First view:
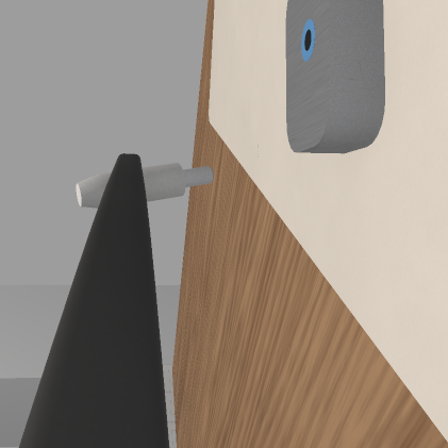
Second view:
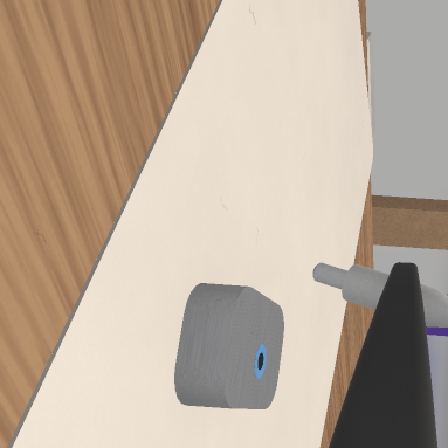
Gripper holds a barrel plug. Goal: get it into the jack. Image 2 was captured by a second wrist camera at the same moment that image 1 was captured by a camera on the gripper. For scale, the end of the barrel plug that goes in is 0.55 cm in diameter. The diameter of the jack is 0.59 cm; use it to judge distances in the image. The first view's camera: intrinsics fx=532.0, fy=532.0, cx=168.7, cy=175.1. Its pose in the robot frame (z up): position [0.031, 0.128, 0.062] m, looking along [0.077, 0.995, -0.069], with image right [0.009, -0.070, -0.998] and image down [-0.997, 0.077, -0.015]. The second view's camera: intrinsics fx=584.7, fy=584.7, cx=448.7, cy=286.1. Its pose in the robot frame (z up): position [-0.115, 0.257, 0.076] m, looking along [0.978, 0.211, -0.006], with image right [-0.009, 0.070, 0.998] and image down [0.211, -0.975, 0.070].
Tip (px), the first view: (211, 174)
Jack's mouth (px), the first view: (308, 40)
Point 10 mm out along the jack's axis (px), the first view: (272, 39)
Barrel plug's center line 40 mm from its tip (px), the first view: (86, 193)
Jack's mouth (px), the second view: (260, 361)
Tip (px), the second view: (316, 271)
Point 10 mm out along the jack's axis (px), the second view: (290, 363)
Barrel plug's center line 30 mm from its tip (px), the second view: (414, 302)
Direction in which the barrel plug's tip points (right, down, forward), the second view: [-0.93, -0.28, 0.23]
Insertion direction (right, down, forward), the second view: [-1.00, -0.07, 0.01]
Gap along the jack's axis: 23.4 mm
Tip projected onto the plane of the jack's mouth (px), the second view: (233, 265)
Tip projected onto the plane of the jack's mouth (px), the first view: (284, 175)
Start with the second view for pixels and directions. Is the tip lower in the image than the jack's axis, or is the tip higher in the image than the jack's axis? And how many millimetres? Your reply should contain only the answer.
Higher, 28.5 mm
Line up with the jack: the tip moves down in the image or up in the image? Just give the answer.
Down
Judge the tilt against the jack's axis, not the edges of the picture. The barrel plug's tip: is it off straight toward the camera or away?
Away, by 12°.
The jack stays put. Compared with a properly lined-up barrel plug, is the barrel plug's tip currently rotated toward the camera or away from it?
The tip is rotated 12° away from the camera.
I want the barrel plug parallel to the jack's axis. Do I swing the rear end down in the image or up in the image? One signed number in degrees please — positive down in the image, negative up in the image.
-14
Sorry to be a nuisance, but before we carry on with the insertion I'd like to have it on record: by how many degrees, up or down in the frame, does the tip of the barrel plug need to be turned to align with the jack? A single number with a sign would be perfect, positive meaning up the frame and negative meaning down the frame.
-14°
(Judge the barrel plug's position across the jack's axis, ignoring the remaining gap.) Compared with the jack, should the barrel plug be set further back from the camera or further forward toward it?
Further back
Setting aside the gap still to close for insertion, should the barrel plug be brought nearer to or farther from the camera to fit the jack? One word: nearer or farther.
farther
